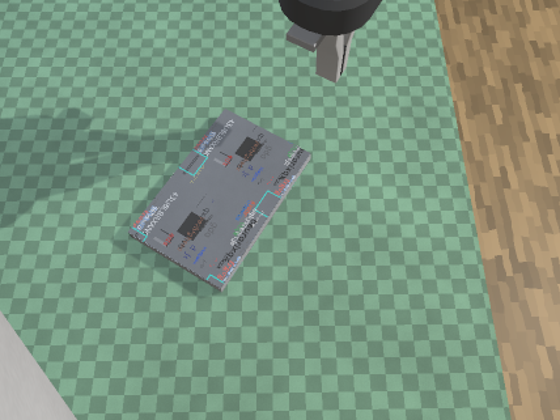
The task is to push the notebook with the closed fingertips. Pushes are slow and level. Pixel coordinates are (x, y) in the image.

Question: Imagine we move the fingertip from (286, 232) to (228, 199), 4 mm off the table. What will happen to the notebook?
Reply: It slides along with almost no turn.
